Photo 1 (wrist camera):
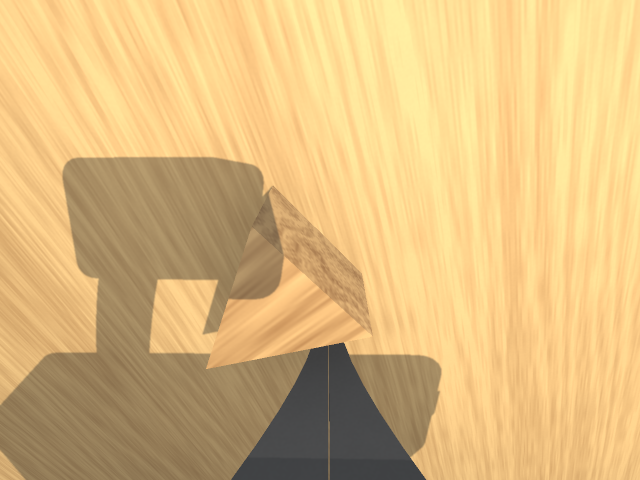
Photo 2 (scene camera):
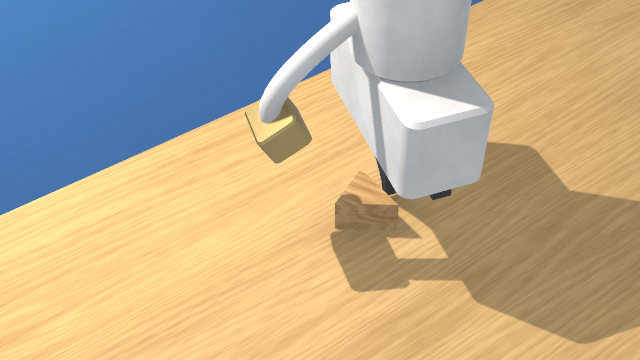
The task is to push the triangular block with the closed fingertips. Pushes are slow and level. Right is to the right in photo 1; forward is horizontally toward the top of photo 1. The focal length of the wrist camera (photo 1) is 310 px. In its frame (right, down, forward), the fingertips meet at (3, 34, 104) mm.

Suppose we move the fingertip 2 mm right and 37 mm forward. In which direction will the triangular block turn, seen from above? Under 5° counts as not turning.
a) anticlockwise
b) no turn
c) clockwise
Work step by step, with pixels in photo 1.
The push goes from (328, 342) to (337, 245).
In photo 1, it goes mostly up.
The center of mass is at (283, 283). Projected to the push's height, it's at (286, 268).
The push's line passes right of the center of mass.
Pushing up, right of the center of mass, turns it counterclockwise.
Answer: a

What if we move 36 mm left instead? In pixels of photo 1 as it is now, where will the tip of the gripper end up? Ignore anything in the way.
(221, 340)
